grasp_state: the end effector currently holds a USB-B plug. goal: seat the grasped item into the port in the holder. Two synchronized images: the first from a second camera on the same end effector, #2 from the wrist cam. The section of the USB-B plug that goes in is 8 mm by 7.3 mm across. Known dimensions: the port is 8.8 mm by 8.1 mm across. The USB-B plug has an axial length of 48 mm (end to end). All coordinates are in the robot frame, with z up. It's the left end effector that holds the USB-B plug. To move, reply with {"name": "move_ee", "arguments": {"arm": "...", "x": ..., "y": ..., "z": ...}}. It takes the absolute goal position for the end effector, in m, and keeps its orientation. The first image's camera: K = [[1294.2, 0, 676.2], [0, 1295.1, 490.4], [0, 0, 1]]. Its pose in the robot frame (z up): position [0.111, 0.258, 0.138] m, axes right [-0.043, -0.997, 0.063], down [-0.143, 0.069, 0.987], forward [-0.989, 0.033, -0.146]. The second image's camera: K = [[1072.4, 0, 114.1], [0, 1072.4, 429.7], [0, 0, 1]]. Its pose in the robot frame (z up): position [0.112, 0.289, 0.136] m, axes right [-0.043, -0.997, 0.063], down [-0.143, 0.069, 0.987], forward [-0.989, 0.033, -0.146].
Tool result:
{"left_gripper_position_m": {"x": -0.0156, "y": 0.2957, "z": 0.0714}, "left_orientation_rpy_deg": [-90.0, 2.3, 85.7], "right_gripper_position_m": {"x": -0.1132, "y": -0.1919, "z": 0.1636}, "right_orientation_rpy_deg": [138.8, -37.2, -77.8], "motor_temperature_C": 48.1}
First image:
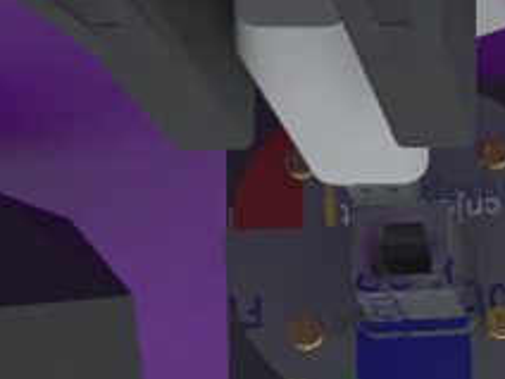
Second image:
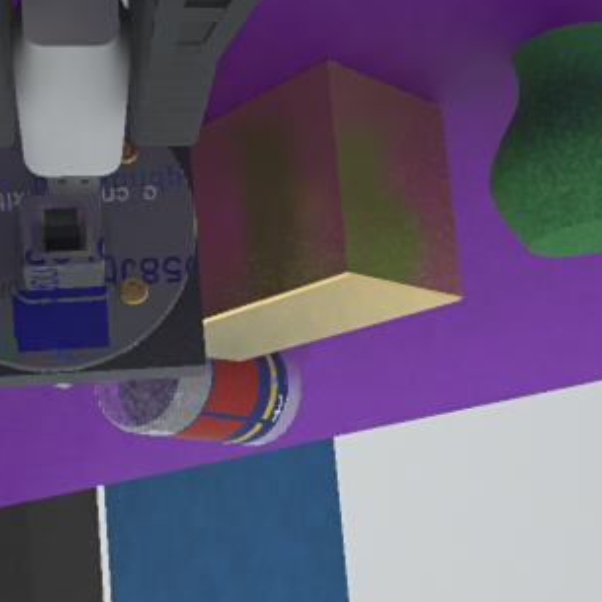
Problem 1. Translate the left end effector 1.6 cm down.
{"name": "move_ee", "arguments": {"arm": "left", "x": -0.0156, "y": 0.2957, "z": 0.0554}}

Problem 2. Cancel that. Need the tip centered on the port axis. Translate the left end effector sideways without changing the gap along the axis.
{"name": "move_ee", "arguments": {"arm": "left", "x": -0.0154, "y": 0.2980, "z": 0.0731}}
